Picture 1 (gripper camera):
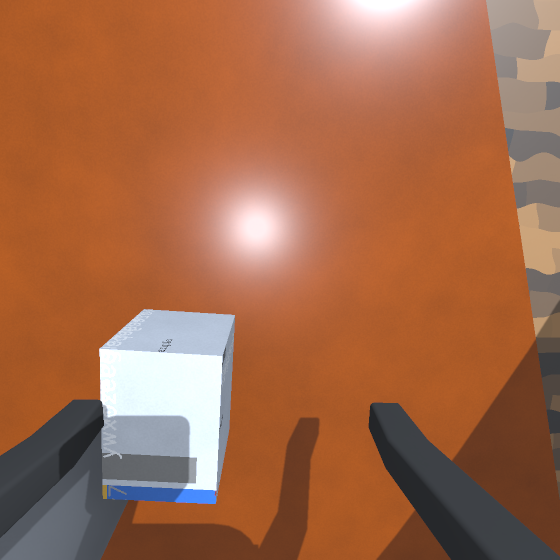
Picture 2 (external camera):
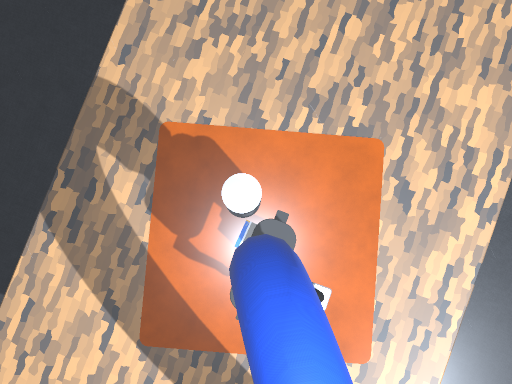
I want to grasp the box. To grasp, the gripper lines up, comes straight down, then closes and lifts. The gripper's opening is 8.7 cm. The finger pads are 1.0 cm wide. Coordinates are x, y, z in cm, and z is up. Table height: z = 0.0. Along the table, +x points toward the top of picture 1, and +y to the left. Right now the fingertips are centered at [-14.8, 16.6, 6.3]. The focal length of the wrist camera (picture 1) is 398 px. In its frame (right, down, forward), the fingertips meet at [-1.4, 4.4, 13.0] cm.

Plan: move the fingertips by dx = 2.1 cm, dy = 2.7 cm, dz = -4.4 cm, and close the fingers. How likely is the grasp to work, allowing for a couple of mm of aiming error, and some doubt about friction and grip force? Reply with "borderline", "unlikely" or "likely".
unlikely
